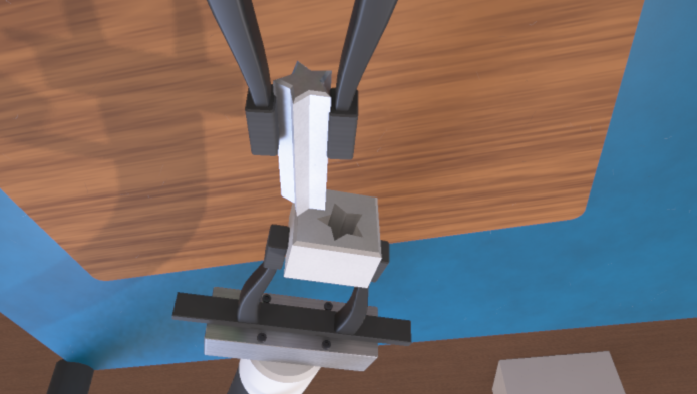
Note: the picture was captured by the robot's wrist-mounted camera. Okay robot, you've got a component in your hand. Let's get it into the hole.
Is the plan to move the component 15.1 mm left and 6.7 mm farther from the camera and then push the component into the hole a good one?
No. That move goes the wrong way. Swing the component's back end 7° right and 13° farther from the camera, pivoting on its leading end. Shift the component 15.1 mm right and 6.7 mm farther from the camera. Then push it straight in.
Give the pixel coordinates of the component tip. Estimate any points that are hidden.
[305, 198]
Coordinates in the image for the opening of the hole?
[342, 222]
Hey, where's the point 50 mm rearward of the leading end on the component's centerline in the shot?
[305, 93]
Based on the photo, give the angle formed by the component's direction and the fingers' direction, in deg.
0°
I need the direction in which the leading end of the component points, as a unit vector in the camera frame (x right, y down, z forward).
[-0.05, 0.53, 0.85]
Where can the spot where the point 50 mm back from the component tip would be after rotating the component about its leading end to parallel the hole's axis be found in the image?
[338, 74]
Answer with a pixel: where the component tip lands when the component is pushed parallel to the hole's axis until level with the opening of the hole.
[299, 223]
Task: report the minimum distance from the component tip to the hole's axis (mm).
16.5 mm
